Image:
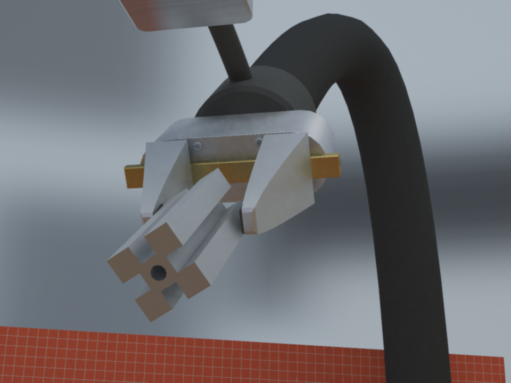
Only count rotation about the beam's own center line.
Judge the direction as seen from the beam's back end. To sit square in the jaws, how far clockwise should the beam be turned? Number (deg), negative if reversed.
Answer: -29
